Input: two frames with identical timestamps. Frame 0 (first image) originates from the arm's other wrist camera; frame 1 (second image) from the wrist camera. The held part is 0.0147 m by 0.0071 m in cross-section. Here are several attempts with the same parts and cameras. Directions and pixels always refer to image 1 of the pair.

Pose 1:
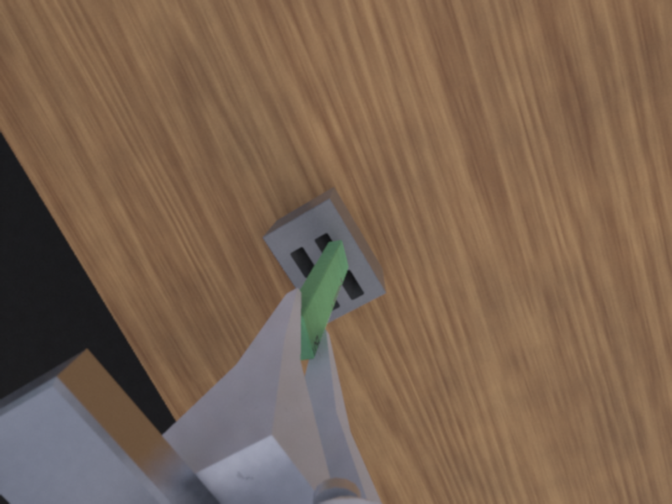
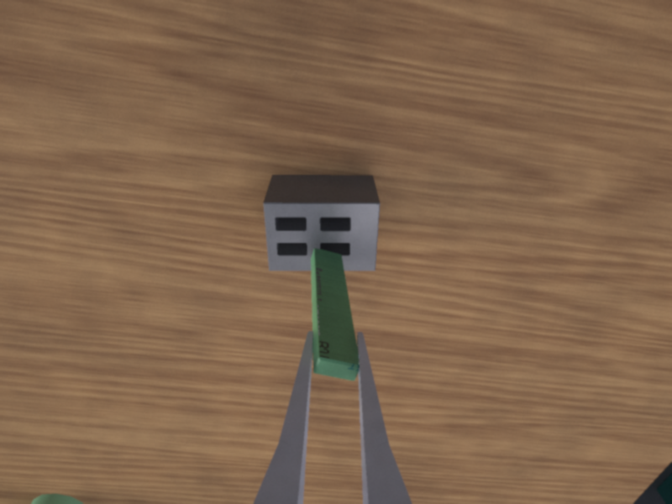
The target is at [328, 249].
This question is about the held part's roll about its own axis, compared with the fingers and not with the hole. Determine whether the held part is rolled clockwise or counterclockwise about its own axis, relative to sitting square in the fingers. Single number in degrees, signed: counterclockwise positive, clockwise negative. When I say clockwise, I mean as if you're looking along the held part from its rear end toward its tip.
-16.7

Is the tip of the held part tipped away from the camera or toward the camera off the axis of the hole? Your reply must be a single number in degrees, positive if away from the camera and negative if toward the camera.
-1.4

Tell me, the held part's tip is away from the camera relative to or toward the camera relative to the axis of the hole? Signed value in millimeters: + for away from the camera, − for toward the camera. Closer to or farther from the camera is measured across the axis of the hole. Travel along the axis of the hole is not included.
1.2
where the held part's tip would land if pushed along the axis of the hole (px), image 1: [338, 253]

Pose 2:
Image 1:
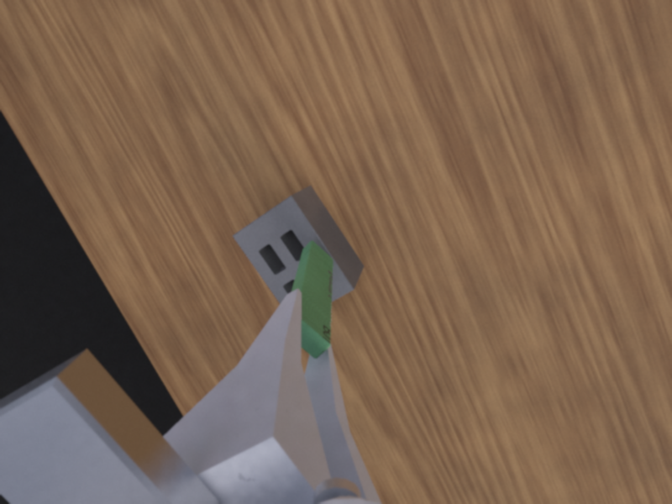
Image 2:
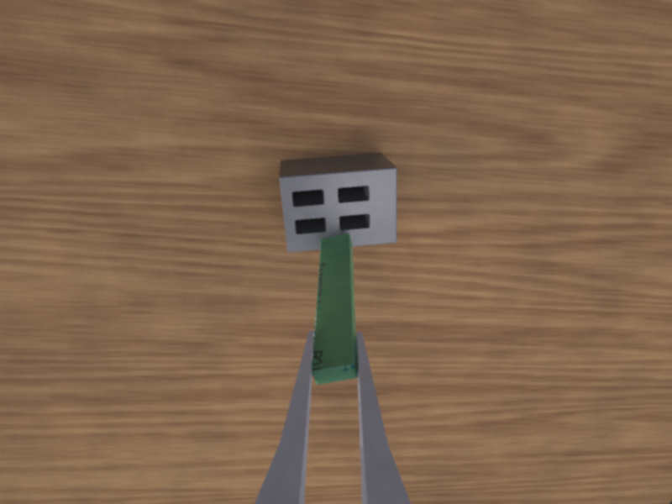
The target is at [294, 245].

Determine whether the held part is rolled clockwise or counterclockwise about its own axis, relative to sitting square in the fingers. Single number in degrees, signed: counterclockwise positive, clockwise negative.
15.5

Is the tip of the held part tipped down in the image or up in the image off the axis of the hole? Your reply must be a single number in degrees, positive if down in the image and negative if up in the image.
-0.5

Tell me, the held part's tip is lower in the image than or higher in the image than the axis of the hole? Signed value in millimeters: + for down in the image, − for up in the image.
3.2
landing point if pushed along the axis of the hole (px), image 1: [318, 253]

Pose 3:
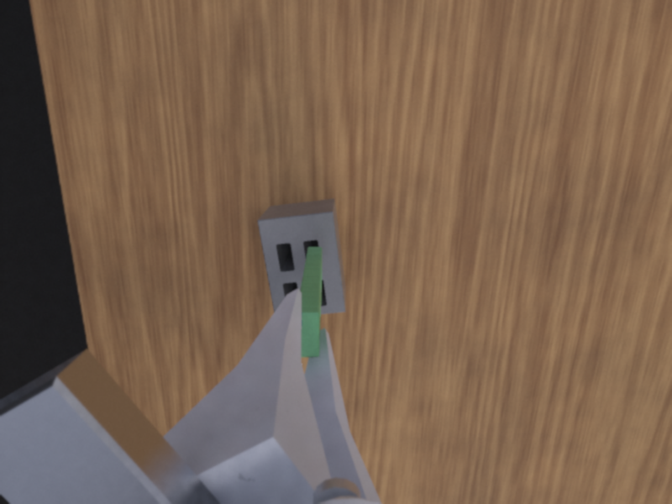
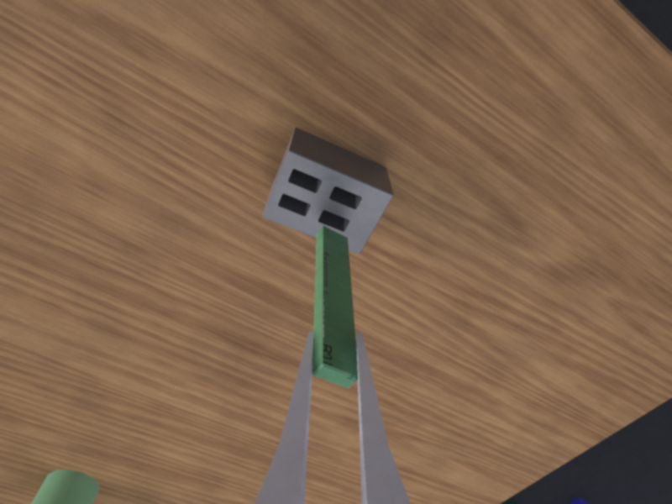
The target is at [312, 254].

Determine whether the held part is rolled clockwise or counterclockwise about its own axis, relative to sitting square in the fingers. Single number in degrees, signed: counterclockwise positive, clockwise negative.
-31.3

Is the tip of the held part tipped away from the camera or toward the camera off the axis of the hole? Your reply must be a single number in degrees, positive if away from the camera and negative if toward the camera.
3.5

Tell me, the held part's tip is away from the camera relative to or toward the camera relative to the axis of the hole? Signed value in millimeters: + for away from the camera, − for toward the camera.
-0.9
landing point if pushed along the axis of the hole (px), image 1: [316, 253]
